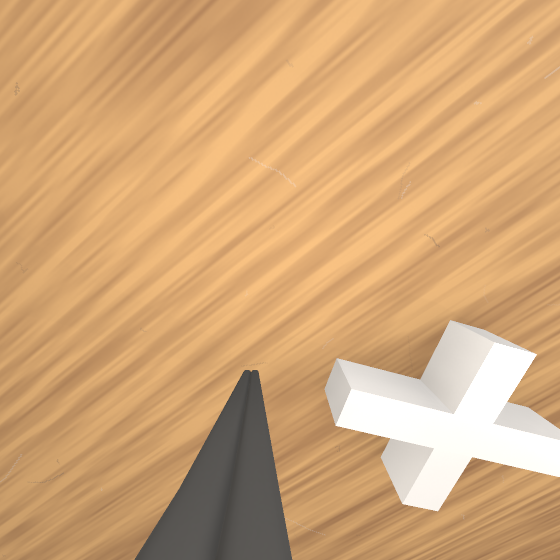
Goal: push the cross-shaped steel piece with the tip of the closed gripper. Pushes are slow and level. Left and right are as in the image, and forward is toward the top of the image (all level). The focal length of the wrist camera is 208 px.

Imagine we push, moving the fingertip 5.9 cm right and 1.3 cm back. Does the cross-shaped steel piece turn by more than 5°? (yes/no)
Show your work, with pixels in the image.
The push goes from (251, 382) to (392, 406).
In the image, it goes mostly right.
The center of mass is at (444, 415).
The push's line passes through the center of mass.
Pushing right, through the center of mass, slides it with almost no turn.
Answer: no

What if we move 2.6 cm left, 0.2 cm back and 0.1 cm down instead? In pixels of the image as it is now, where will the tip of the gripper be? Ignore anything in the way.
(188, 387)

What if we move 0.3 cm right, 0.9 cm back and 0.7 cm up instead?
(259, 415)
